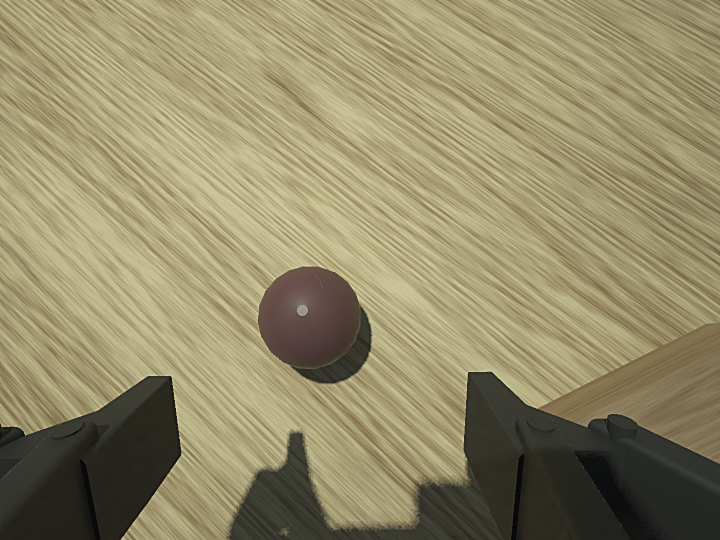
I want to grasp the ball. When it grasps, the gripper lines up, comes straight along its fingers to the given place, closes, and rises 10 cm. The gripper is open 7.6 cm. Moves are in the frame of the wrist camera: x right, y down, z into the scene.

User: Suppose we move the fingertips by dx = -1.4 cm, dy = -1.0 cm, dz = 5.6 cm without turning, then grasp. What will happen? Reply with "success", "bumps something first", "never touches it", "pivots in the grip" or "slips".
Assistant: slips

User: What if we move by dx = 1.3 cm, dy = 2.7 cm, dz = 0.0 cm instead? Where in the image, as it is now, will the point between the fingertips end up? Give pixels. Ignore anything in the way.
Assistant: (370, 515)

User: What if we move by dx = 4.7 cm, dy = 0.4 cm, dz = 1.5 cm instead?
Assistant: (478, 406)

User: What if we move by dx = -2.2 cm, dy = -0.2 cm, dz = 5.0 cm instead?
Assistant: (282, 358)
